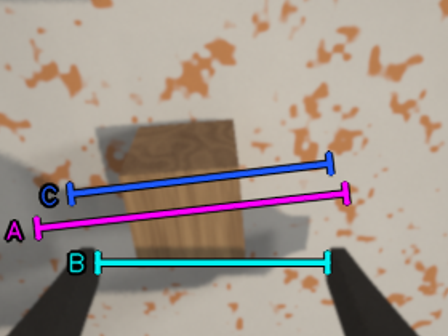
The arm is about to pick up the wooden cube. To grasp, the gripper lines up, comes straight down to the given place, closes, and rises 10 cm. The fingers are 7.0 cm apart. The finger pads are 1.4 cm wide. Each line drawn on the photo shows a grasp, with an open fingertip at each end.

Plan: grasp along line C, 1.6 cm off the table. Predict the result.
It's held firmly, and lifts cleanly.
